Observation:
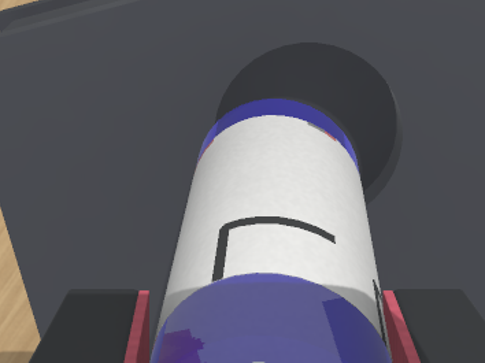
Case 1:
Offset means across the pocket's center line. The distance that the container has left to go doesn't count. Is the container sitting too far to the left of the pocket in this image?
Yes
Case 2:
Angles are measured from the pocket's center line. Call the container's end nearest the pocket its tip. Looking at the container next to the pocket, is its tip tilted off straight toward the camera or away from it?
Its tip is tilted off toward the camera.
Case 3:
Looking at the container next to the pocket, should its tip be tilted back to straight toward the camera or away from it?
Its tip should be tilted back away from the camera.
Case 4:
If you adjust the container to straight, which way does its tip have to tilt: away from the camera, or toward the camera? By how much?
Away from the camera, 3.3 degrees
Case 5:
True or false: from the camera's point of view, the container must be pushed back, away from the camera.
True
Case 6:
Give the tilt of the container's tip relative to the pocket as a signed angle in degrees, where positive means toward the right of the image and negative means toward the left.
+6.1°
